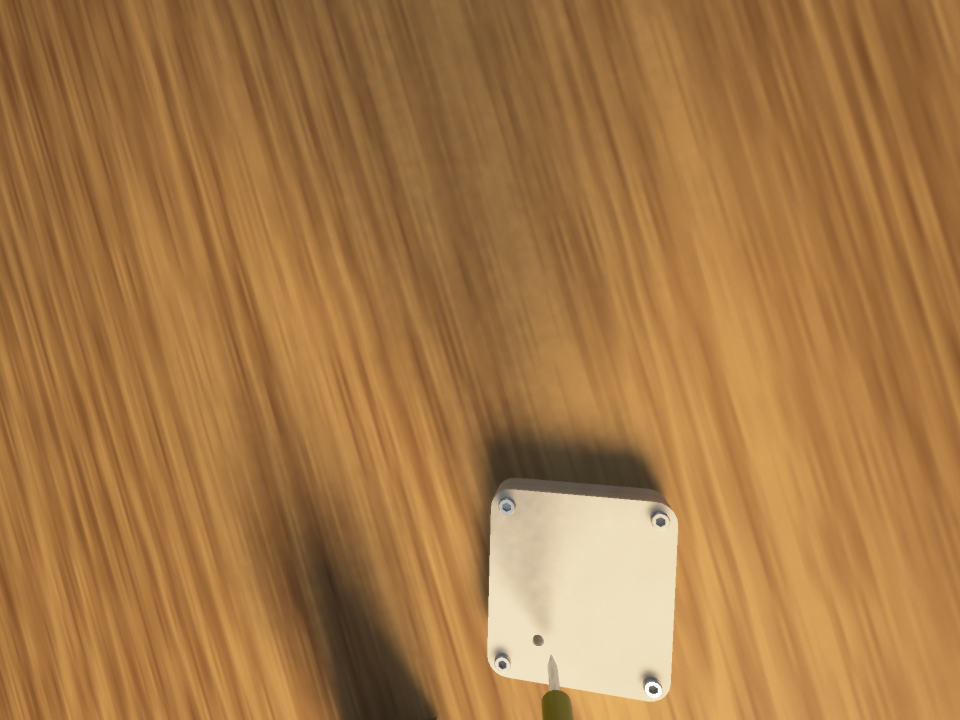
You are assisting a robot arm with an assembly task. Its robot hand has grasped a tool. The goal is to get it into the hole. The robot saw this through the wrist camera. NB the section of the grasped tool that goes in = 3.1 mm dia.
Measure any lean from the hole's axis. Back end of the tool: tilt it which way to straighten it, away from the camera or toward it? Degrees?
Toward the camera, 3°

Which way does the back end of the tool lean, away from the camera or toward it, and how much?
Away from the camera, 3 degrees.

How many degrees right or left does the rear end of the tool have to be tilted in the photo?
7° left.

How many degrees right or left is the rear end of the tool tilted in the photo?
7° right.

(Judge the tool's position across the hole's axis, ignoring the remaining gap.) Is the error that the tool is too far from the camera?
Yes

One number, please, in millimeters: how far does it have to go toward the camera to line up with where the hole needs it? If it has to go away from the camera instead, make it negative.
+2 mm

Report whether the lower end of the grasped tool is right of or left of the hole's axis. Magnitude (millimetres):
Right, 5 mm

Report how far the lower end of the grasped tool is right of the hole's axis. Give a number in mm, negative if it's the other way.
5

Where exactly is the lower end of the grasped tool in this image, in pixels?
(551, 655)

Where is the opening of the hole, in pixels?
(537, 640)

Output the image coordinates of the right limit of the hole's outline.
(542, 641)

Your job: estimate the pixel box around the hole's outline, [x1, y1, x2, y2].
[532, 635, 542, 645]

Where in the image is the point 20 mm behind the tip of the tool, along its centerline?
(557, 712)

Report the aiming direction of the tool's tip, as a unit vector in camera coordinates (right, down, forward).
[0.07, -0.11, 0.99]

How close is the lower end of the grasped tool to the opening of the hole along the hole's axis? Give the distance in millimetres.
3 mm
